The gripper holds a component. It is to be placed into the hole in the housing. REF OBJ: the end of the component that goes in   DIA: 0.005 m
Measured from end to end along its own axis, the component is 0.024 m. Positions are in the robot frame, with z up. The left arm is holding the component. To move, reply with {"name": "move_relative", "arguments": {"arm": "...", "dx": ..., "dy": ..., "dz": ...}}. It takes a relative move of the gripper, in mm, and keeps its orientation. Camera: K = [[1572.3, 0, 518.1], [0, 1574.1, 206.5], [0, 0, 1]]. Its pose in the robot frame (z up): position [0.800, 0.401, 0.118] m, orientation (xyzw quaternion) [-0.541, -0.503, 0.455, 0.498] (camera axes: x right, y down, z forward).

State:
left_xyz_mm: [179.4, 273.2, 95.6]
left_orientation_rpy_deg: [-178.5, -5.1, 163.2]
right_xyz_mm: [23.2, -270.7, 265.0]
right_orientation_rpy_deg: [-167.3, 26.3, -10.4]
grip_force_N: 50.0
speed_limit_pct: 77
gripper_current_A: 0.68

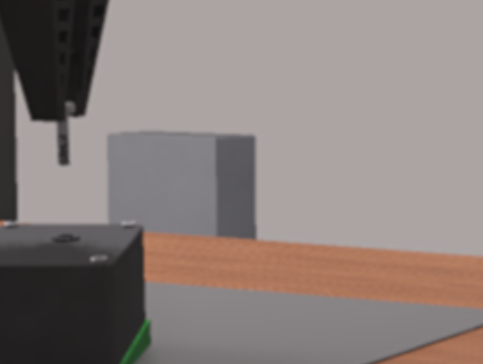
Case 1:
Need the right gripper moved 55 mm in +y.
{"name": "move_relative", "arguments": {"arm": "right", "dx": 0.0, "dy": 55.0, "dz": 0.0}}
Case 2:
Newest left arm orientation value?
[-178.5, -5.1, 163.2]
